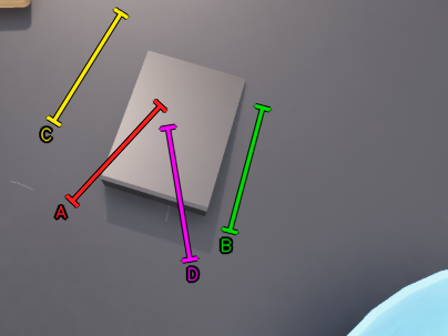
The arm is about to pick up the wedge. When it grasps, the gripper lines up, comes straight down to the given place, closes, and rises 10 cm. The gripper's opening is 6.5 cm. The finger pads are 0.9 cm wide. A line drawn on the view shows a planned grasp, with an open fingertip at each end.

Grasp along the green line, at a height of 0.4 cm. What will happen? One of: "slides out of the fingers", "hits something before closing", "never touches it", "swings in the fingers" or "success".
never touches it
